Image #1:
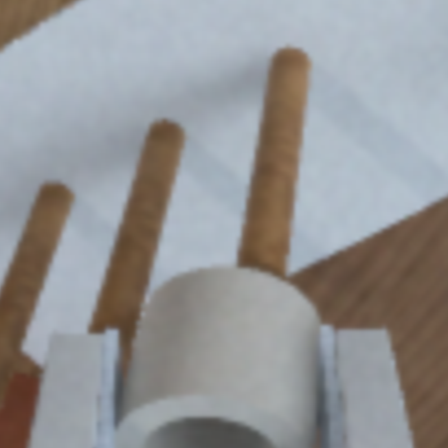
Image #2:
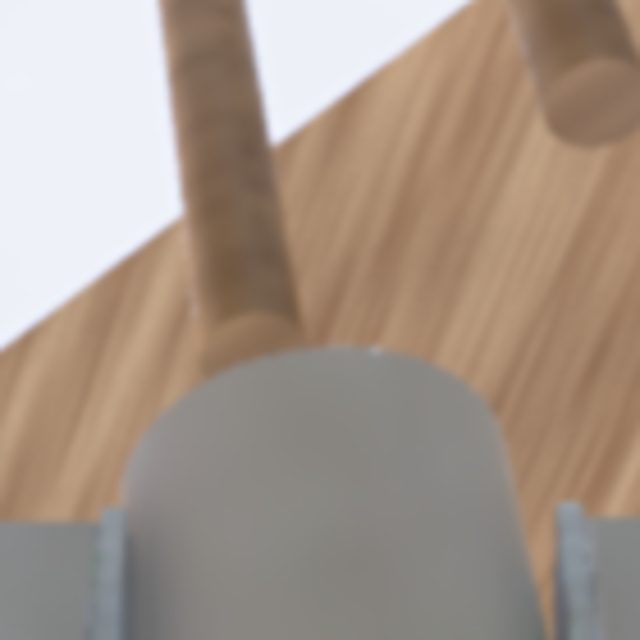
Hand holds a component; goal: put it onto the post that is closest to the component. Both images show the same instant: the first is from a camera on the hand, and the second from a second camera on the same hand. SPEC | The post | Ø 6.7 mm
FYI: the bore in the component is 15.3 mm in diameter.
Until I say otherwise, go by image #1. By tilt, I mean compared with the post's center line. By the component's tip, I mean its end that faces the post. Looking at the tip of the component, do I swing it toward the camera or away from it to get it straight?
Toward
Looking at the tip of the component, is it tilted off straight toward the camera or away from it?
Away
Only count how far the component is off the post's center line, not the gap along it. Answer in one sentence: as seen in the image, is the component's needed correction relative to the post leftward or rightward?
Its needed correction is rightward.
